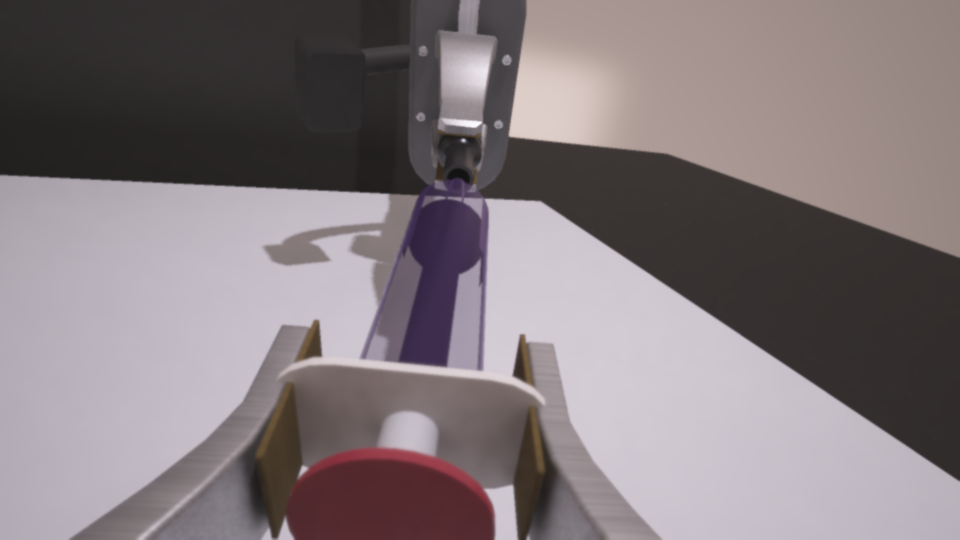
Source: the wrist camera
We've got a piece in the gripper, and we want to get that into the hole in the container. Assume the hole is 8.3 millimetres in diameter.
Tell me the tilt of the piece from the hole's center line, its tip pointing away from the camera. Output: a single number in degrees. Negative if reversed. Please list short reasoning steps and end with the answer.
If it were straight, the piece would be seen about 22° from end-on
It's seen about 21° from end-on
Its back end leans 22 - 21 = 1° towards the camera, so its tip points away from the camera
=> 1

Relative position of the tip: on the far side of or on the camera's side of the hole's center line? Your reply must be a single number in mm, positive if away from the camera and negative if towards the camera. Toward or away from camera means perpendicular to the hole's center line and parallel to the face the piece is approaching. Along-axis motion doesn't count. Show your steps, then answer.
Tip at [457, 185], hole at [458, 179]
Gap along the axis ≈ 17.5 mm
Pushed straight in, it lands at [458, 165]
Its miss has a component of 13.5 px towards the camera
Scale that way ≈ 2.71 px/mm
Offset = 13.5 / 2.71 = 5.0 mm
=> -5.0
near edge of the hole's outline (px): [459, 168]
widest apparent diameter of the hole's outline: 23 px
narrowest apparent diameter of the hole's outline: 22 px
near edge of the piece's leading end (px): [457, 178]
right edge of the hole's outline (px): [470, 180]
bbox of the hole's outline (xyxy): [446, 168, 470, 190]
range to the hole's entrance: 18.1 cm
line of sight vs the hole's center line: 22 degrees
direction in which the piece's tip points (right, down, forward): [0.03, -0.50, 0.86]
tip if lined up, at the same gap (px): [457, 199]
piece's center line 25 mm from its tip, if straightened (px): [455, 220]
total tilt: 3 degrees
